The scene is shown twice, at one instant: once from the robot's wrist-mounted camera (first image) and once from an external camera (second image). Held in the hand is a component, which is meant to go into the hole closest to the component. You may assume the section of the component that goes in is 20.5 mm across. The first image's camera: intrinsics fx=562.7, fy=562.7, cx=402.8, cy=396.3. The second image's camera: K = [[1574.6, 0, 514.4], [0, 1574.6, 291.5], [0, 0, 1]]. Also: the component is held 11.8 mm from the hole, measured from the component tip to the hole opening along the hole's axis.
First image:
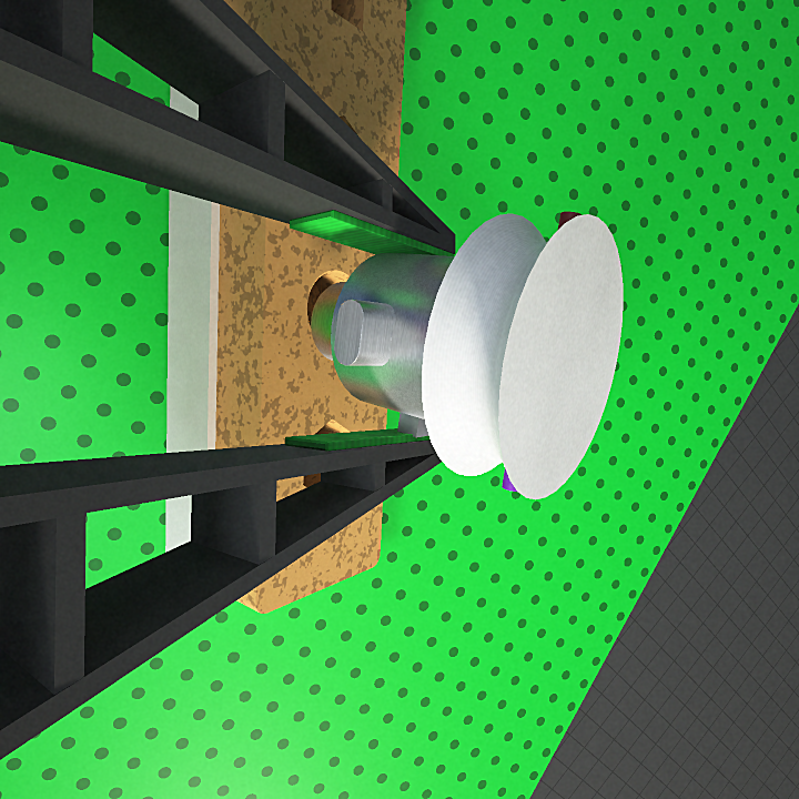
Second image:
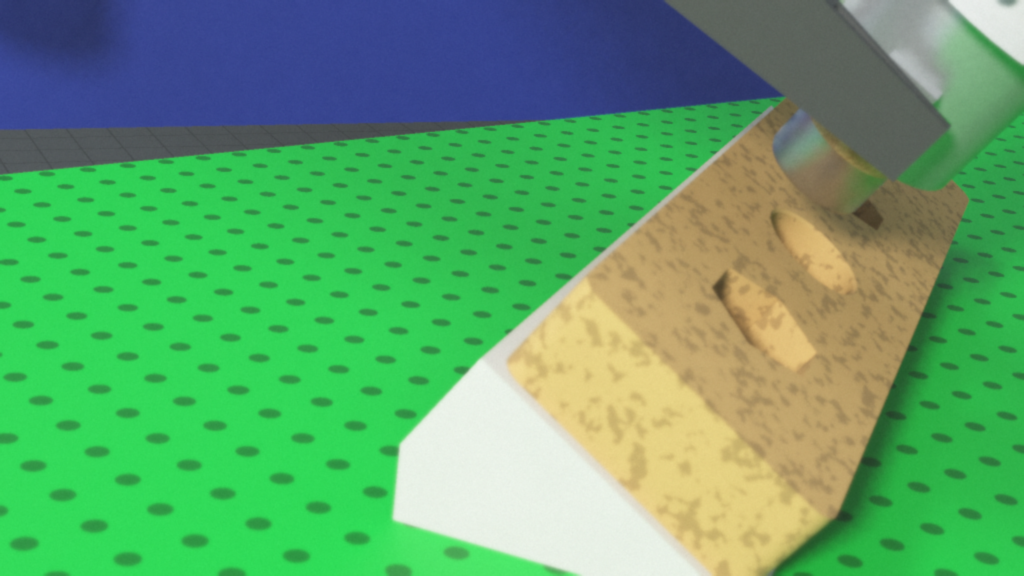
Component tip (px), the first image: (339, 321)
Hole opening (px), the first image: (336, 309)
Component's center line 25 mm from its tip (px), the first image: (414, 335)
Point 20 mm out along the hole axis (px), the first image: (390, 310)
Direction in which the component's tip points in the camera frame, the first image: [-0.77, -0.21, 0.61]
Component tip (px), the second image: (813, 174)
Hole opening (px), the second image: (813, 251)
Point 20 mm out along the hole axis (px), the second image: (888, 179)
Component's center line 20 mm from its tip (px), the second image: (886, 100)
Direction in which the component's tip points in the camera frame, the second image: [-0.55, 0.63, 0.55]
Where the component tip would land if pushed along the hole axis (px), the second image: (770, 217)
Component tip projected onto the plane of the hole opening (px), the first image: (308, 320)
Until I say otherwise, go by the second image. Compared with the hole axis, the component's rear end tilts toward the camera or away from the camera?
Toward
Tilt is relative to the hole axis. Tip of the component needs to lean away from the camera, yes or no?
No
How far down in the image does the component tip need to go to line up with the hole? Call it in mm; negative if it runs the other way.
10.4
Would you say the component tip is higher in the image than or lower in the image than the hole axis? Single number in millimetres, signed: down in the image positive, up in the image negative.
-10.4
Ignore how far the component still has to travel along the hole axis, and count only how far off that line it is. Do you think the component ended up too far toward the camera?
Yes
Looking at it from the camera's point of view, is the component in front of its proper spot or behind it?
front
